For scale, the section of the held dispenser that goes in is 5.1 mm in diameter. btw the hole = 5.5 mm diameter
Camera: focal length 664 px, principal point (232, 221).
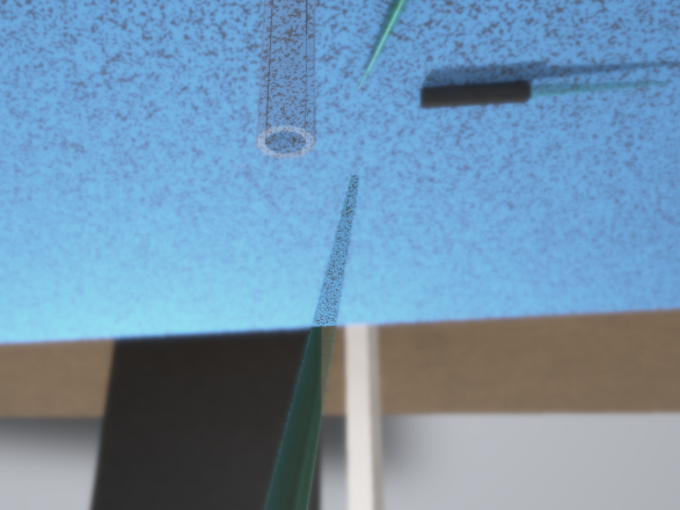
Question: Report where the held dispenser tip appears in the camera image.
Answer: (355, 176)

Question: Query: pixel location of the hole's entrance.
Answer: (285, 142)

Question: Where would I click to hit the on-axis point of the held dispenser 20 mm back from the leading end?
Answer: (322, 336)

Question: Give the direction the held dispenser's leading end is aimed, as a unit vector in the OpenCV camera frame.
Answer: [0.25, -0.88, 0.41]

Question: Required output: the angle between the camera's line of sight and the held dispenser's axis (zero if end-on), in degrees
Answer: 60

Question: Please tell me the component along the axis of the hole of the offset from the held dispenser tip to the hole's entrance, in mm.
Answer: 9.9

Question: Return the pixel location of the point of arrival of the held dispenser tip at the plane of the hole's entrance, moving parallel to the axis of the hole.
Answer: (353, 107)

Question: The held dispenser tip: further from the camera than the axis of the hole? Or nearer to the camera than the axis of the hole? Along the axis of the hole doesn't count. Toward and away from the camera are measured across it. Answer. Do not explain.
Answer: Nearer

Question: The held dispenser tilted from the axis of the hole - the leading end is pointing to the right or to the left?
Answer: Right

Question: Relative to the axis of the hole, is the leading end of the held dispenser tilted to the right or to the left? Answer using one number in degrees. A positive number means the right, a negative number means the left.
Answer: 11

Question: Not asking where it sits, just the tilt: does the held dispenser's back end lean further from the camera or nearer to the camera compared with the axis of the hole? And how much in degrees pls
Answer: 0 deg
